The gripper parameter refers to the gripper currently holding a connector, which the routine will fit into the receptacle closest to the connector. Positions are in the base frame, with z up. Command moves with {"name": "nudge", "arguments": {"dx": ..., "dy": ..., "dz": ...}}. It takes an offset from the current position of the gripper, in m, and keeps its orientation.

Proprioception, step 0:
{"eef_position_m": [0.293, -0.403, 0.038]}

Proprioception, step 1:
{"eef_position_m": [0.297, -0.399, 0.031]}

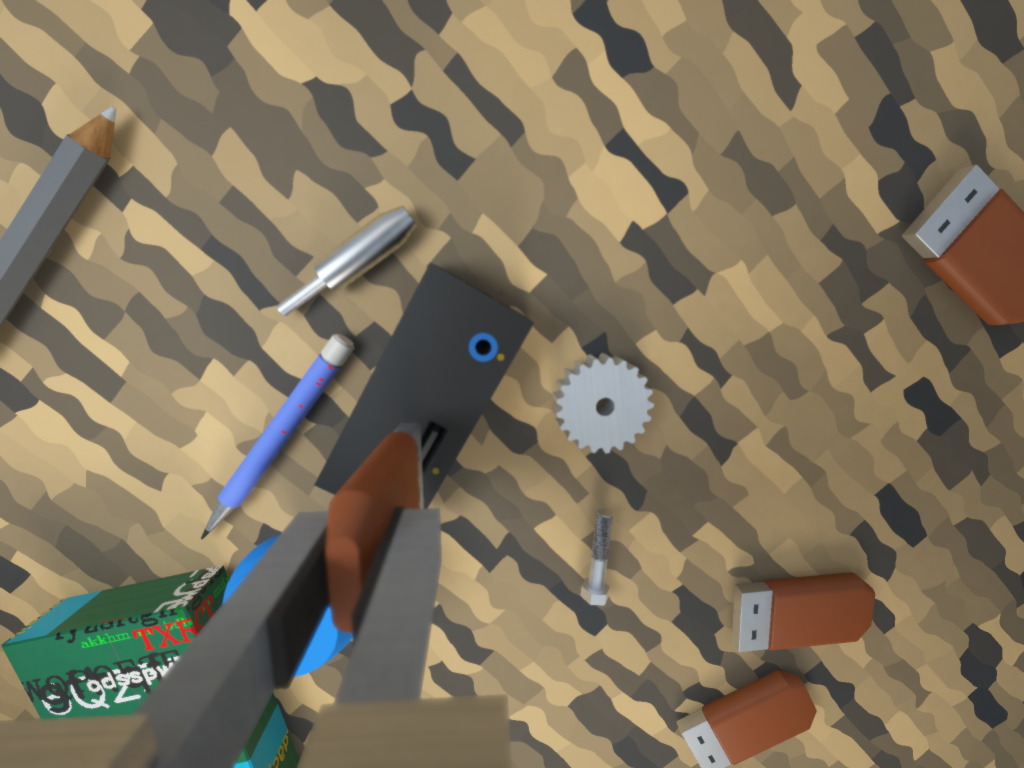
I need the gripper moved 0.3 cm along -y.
{"name": "nudge", "arguments": {"dx": 0.000, "dy": -0.003, "dz": 0.000}}
